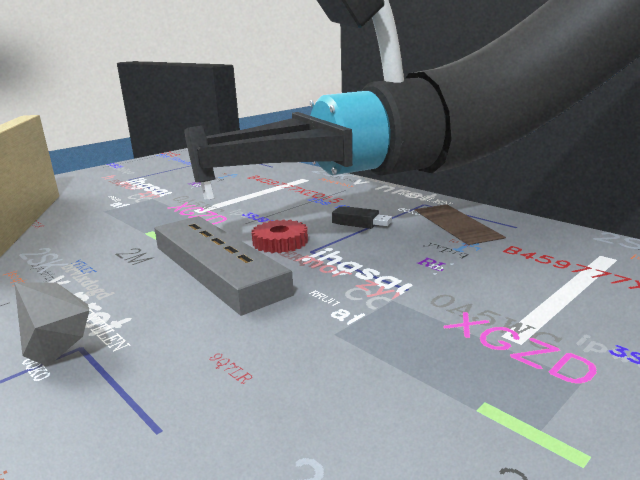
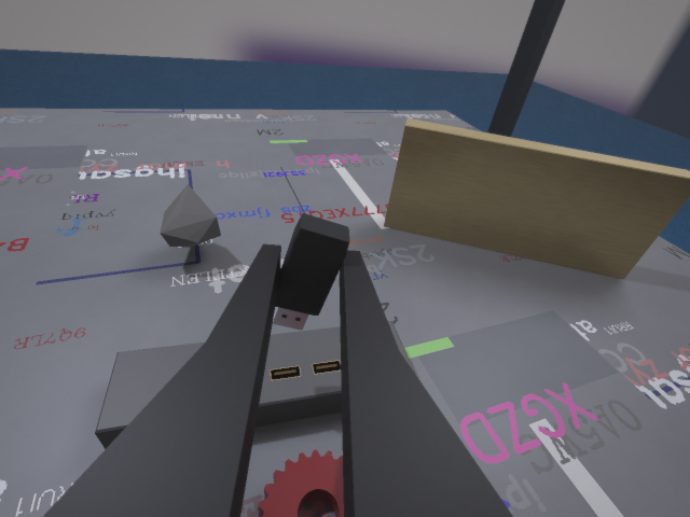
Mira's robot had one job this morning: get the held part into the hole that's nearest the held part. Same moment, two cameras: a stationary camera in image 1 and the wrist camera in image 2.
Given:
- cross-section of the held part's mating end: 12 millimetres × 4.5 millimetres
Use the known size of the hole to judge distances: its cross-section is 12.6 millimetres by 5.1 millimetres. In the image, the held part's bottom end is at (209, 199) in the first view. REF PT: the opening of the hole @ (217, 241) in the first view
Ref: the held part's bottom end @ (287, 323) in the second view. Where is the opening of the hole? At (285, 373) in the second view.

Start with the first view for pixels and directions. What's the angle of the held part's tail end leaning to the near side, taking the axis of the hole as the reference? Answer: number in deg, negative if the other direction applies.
-13

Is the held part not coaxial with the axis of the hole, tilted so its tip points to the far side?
no

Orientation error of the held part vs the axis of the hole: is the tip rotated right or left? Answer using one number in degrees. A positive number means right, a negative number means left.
5

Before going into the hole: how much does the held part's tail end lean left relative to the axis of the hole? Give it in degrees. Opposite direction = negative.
5

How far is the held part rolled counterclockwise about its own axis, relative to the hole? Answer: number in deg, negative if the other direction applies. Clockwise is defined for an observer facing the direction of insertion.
-12
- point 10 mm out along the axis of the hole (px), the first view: (216, 227)
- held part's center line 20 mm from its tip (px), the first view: (202, 168)
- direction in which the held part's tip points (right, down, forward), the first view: [0.18, 0.97, 0.18]
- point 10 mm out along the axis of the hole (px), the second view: (285, 359)
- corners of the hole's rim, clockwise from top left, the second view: (270, 370), (298, 366), (300, 375), (271, 380)
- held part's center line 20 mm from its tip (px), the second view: (302, 286)
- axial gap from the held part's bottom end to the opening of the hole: 30.5 mm
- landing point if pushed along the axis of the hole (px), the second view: (286, 369)
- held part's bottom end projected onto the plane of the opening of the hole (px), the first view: (214, 241)

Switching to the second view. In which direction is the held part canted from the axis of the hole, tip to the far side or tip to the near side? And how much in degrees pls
1° to the near side

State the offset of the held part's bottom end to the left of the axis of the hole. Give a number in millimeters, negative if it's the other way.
-0.5
